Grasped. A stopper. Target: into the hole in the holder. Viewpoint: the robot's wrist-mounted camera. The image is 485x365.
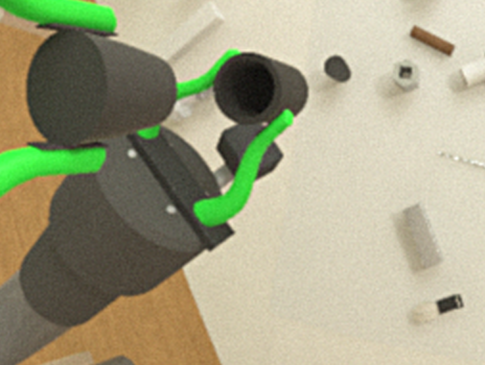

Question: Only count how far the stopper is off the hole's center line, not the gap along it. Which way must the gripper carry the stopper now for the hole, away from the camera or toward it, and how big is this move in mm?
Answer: Toward the camera, 4.2 mm.
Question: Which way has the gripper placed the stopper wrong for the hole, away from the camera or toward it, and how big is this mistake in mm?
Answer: Away from the camera, 4.2 mm.
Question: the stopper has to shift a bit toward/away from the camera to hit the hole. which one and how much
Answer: toward, 4.2 mm
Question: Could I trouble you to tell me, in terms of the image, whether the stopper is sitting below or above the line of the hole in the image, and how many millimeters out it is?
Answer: Below, 3.6 mm
